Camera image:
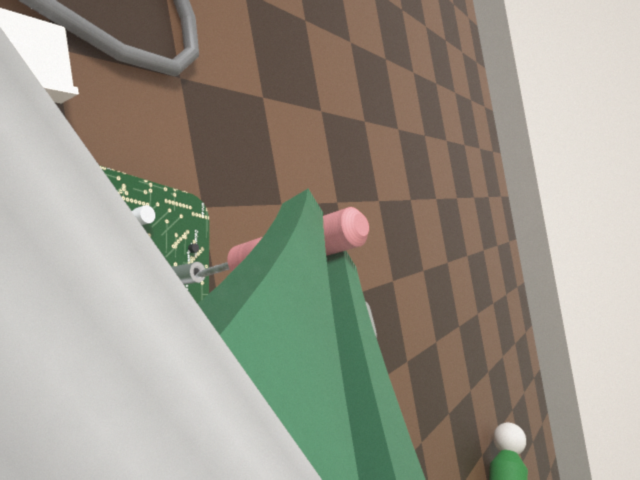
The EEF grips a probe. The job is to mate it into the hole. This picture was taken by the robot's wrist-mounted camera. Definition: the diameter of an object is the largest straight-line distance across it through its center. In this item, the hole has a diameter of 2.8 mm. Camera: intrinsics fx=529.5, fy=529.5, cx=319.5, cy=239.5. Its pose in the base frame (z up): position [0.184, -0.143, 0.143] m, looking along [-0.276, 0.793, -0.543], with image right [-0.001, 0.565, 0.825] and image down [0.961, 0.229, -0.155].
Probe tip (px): (195, 275)
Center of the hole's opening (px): (197, 272)
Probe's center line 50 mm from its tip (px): (315, 239)
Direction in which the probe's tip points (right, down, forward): [-0.72, 0.22, 0.65]
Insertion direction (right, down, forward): [-0.83, 0.15, 0.54]
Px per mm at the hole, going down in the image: 3.3
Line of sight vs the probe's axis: 35.5°
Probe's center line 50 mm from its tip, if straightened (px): (335, 252)
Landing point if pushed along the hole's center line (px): (193, 276)
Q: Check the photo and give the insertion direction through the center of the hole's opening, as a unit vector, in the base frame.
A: [0.00, 0.00, -1.00]
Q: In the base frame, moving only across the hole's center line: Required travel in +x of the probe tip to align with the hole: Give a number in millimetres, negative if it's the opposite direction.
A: -1.5
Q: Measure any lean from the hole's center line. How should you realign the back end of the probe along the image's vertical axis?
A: Tilt it down
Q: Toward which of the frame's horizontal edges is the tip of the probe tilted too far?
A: Toward the bottom edge
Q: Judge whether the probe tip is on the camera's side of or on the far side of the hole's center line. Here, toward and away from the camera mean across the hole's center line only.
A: Camera's side
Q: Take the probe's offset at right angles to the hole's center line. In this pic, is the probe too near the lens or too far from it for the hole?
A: Too near
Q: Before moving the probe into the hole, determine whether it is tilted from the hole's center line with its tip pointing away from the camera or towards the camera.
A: Away
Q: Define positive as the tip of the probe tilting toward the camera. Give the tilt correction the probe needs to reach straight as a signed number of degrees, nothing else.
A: 8.2
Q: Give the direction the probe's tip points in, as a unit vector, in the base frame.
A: [0.03, 0.16, -0.99]
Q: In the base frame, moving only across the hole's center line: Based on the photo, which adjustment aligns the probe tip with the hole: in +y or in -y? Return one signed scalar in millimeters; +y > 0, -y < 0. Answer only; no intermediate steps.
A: +1.5
